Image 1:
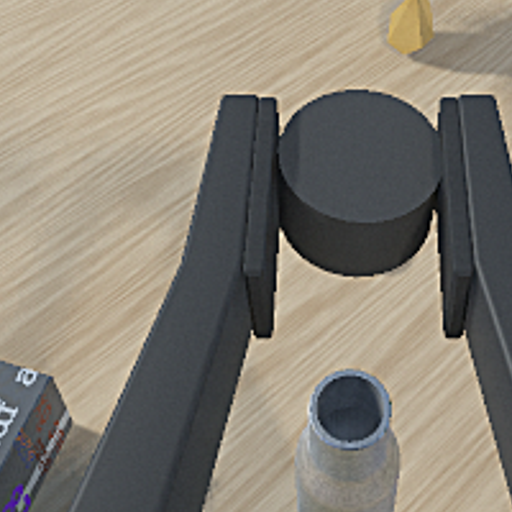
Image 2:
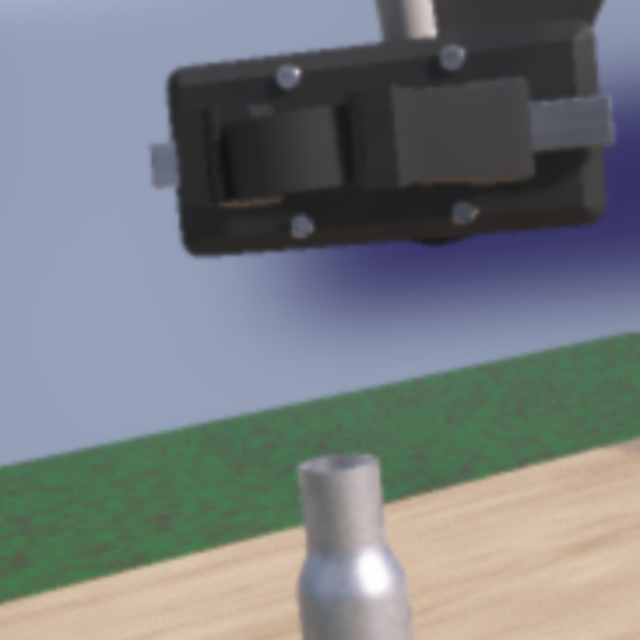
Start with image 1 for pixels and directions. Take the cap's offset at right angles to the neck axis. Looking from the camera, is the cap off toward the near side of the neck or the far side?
Far side
